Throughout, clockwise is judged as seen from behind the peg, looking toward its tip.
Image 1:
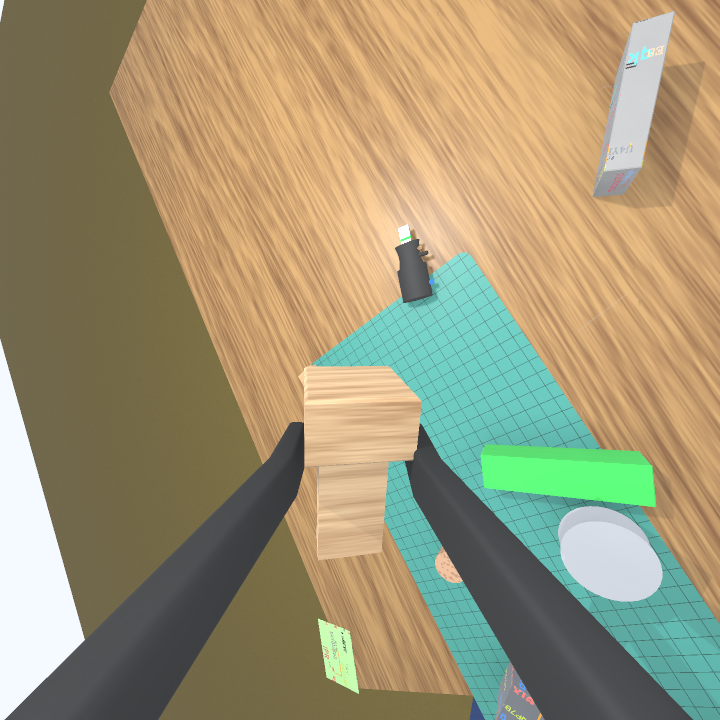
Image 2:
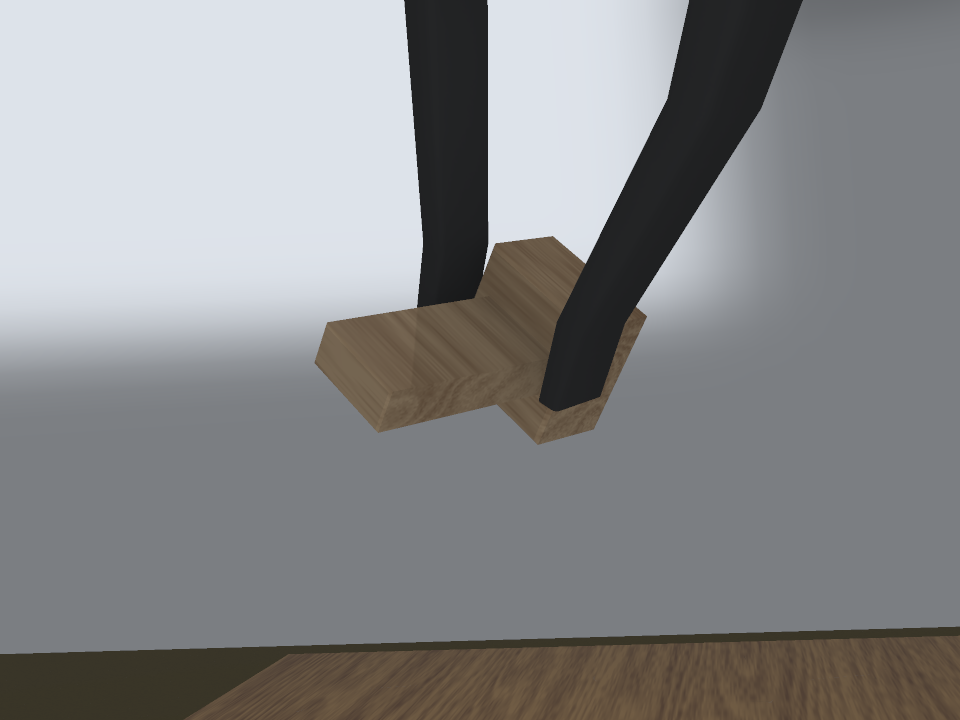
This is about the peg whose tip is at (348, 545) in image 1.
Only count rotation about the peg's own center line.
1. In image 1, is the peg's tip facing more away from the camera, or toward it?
away
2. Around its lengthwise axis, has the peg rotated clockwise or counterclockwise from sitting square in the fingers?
counterclockwise
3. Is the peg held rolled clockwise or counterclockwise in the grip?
counterclockwise
